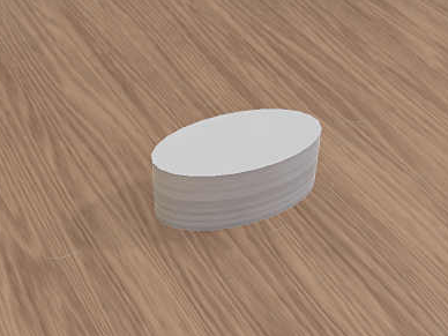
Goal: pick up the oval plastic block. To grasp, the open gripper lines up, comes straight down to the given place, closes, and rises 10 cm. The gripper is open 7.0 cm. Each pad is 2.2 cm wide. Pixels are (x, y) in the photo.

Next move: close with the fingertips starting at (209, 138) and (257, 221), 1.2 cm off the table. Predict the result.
It's held firmly, and lifts cleanly.
